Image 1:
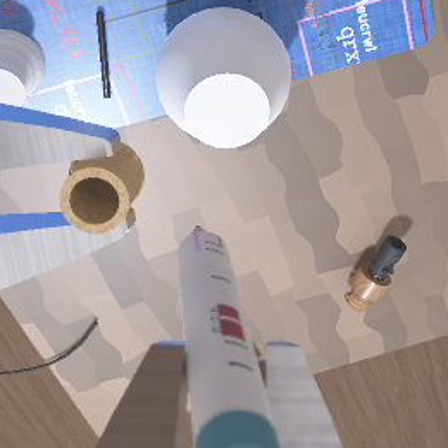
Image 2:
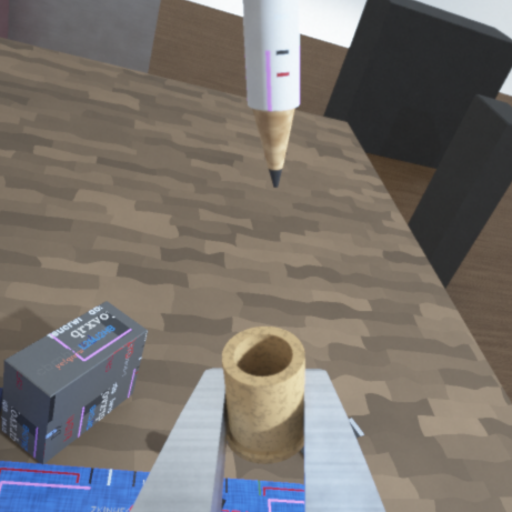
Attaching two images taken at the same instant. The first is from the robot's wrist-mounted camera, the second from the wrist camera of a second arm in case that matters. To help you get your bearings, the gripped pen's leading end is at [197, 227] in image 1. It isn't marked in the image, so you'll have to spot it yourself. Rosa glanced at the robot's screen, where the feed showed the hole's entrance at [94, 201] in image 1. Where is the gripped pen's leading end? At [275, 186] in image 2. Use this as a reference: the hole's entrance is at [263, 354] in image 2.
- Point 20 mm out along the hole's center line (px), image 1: [80, 227]
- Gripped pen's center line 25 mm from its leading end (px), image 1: [204, 267]
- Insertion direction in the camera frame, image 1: [-0.03, -0.29, 0.96]
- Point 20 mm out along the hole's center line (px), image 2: [259, 279]
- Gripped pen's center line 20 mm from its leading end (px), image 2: [273, 95]
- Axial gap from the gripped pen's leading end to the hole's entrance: 25 mm
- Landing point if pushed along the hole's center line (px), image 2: [278, 276]
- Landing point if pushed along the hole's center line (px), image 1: [201, 194]
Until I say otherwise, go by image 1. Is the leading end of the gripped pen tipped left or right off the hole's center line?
Left
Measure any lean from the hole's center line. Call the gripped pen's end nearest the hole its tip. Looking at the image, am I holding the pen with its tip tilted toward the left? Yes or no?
Yes
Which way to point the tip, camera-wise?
Toward the camera.
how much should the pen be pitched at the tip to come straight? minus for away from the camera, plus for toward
+3°
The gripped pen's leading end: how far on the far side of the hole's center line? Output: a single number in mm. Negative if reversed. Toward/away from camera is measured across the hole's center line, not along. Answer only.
-10
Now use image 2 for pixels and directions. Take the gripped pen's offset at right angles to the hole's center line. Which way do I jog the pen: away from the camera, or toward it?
toward
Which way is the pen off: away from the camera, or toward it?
away
